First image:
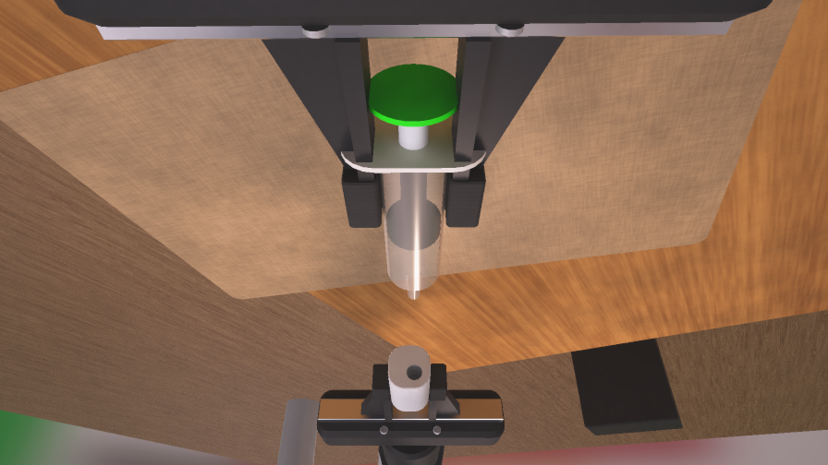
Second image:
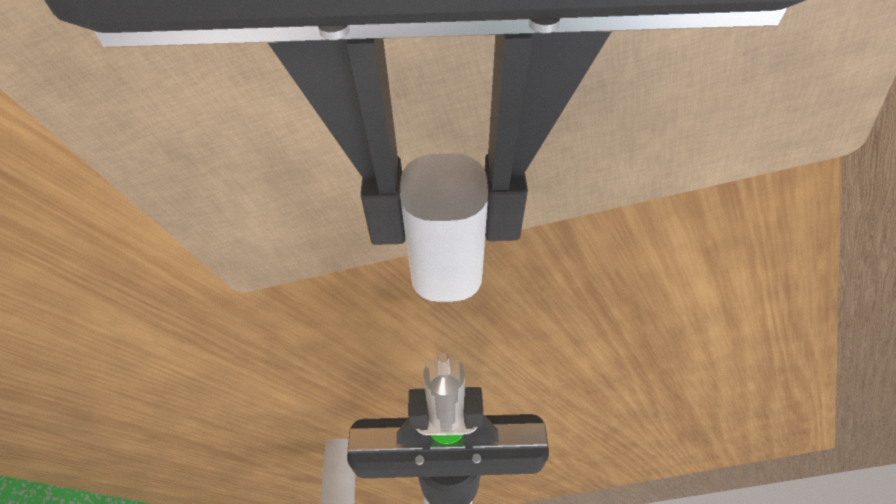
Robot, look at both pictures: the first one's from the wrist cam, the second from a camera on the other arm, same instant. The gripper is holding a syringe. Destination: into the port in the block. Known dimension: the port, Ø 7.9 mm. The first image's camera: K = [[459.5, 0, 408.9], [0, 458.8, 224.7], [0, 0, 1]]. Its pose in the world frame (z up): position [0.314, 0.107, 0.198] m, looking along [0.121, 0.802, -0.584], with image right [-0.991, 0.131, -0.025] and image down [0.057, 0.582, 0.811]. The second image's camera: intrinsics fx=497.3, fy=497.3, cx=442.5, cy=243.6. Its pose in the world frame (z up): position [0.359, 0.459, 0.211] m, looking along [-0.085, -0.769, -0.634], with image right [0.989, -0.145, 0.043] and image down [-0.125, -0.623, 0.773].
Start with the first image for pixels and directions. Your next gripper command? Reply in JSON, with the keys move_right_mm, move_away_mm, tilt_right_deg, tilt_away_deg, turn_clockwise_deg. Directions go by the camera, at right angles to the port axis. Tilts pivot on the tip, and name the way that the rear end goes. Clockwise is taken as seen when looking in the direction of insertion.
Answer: {"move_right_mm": 0.1, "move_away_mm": -5.3, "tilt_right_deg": 0, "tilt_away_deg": -1, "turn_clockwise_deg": 0}
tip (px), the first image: (413, 294)
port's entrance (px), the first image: (414, 372)
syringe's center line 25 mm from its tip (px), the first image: (413, 258)
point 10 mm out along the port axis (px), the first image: (414, 364)
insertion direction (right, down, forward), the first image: [0.01, 0.62, 0.79]
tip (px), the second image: (443, 357)
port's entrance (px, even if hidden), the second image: (438, 278)
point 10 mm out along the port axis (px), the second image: (439, 295)
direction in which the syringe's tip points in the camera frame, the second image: [-0.02, -0.59, -0.81]
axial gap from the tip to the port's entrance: 69.4 mm
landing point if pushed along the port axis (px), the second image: (438, 264)
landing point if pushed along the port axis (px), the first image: (414, 361)
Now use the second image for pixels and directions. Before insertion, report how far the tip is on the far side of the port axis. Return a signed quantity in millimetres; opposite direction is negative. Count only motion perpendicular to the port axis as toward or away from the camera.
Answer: +5.3
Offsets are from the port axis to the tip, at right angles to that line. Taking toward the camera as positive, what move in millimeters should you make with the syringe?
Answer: 5.3 mm
